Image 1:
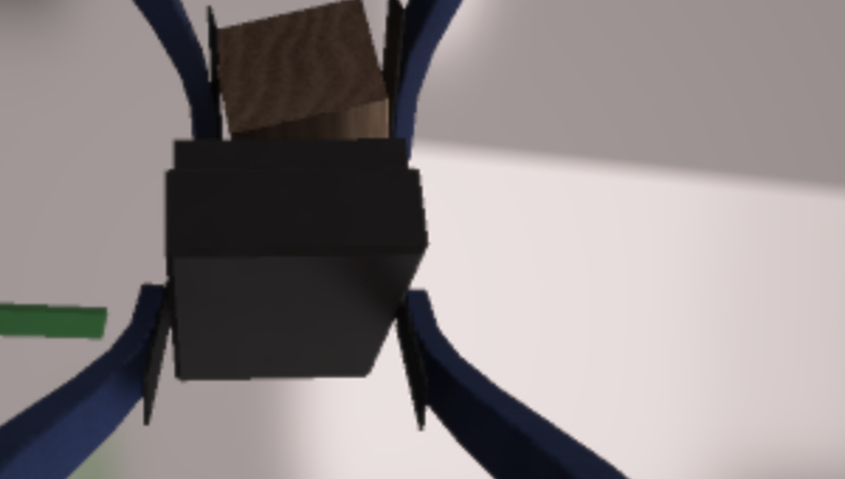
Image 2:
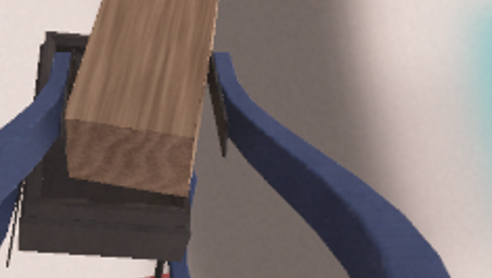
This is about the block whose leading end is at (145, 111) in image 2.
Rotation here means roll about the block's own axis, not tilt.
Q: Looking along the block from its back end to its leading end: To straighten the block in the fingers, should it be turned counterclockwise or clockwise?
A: counterclockwise
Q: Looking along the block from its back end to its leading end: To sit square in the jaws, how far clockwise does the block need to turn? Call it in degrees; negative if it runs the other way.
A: -11.0
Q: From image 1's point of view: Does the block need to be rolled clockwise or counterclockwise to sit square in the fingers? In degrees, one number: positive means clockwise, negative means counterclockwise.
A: 11.0
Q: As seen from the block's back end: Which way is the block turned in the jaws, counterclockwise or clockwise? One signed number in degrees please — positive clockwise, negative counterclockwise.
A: 11.0
